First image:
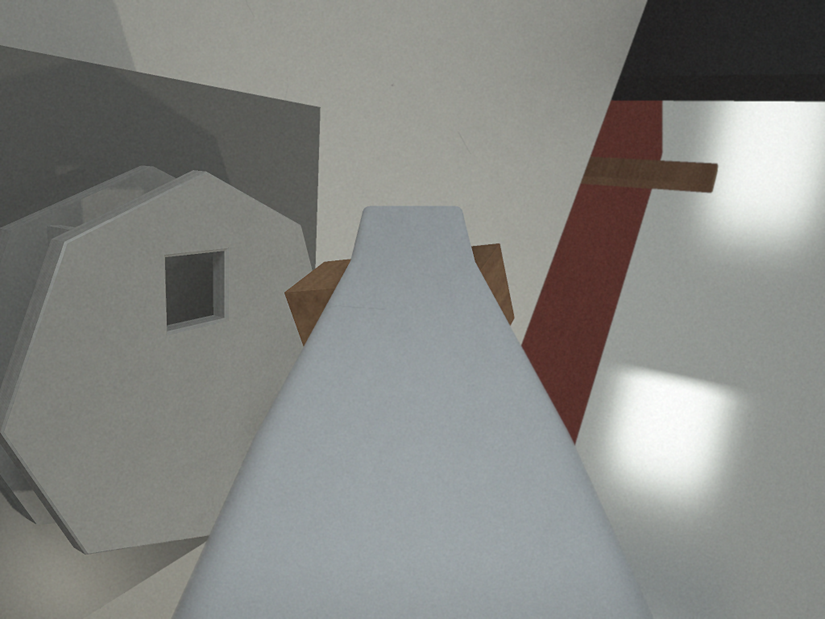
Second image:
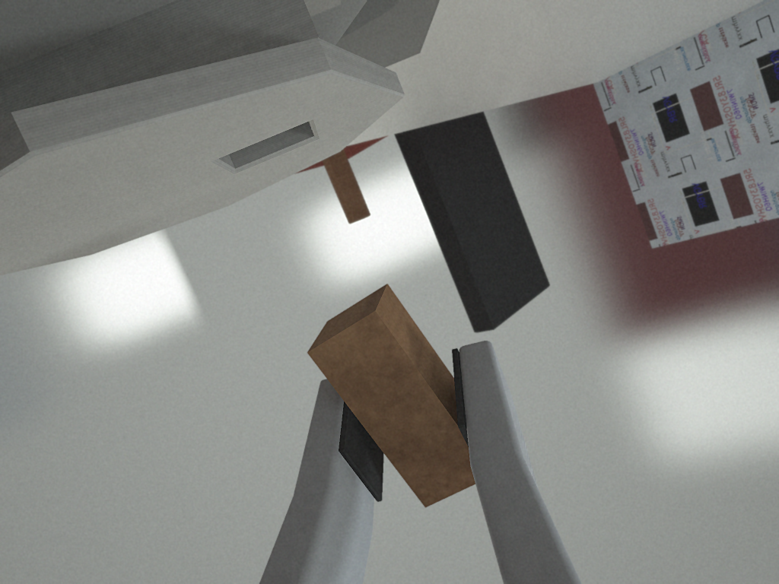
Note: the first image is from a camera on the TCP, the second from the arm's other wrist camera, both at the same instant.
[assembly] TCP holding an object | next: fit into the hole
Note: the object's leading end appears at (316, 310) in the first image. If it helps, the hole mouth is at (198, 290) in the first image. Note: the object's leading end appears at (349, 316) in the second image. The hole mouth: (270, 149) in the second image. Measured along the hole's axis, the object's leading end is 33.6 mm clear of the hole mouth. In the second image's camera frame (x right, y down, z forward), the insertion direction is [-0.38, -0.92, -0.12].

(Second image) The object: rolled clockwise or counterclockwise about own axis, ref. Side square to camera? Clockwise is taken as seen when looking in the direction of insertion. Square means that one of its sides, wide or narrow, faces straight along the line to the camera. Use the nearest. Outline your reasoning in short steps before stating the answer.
Across its tip, its midline runs from (317, 335) to (381, 296)
Square to the camera, that would run from (316, 340) to (381, 292)
So it's rolled about 22° counterclockwise
=> Counterclockwise
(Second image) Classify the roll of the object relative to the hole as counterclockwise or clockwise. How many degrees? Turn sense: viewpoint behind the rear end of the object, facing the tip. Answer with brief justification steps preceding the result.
Across its tip, its midline runs from (317, 335) to (381, 296)
Matched to the hole, that would run from (316, 339) to (382, 293)
So it's rolled about 17° counterclockwise
=> Counterclockwise, 17°
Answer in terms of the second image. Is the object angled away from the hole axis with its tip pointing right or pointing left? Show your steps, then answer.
Tip at (349, 316)
30 mm back along its center line: (436, 435)
If it were straight, that would be at (409, 456)
The difference has a component of 33.3 px right
At about 5.09 px/mm, that's 33.3 / 5.09 = 6.5 mm
Its rear end leans asin(6.5 / 30) = 13° that way, so its tip points left
=> Left
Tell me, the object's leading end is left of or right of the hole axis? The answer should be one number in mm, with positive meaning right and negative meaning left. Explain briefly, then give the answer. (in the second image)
Tip at (349, 316), hole at (270, 149)
Gap along the axis ≈ 33.6 mm
Pushed straight in, it lands at (276, 147)
Its miss has a component of 6.2 px right
Scale that way ≈ 5.56 px/mm
Offset = 6.2 / 5.56 = 1.1 mm
=> 1.1
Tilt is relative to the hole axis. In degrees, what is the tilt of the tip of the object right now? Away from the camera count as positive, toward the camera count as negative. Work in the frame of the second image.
-4°
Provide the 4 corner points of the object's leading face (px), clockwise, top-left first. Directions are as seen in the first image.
(284, 292), (324, 261), (344, 325), (308, 361)
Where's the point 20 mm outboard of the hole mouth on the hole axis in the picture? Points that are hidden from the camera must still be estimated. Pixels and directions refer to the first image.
(263, 304)
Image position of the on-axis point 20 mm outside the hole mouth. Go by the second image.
(314, 251)
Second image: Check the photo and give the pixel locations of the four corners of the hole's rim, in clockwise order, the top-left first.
(216, 160), (309, 122), (315, 139), (236, 172)
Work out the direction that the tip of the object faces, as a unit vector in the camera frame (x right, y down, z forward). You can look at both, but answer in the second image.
[-0.57, -0.80, -0.19]
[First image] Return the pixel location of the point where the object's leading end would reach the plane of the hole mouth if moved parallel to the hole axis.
(202, 284)
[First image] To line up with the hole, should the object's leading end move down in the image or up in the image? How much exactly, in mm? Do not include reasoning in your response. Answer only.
Down, 1.3 mm
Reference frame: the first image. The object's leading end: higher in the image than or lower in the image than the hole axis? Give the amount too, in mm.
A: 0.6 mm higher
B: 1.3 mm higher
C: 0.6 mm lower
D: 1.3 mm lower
B
